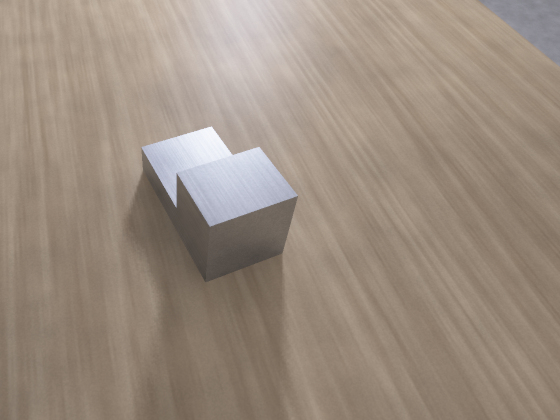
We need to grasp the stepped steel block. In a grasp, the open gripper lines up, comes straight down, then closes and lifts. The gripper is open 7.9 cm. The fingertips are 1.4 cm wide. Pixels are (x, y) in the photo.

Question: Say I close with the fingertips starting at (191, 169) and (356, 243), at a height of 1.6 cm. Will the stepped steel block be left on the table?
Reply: Yes
